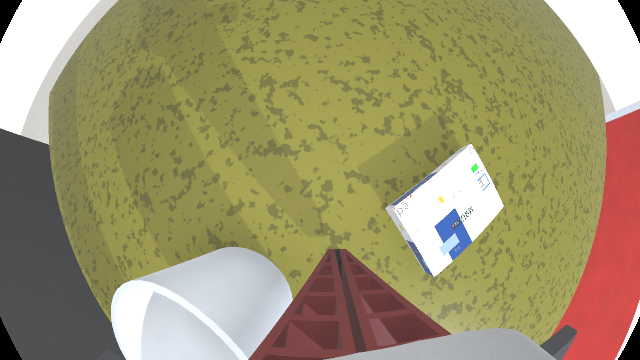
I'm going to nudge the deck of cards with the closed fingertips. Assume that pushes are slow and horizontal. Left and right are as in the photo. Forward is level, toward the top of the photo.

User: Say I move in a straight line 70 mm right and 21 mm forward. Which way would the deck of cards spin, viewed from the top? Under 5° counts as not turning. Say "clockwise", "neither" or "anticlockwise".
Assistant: neither

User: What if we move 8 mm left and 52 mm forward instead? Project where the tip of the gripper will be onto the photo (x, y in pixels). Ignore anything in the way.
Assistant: (325, 179)

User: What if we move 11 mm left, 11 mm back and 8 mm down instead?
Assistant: (319, 270)
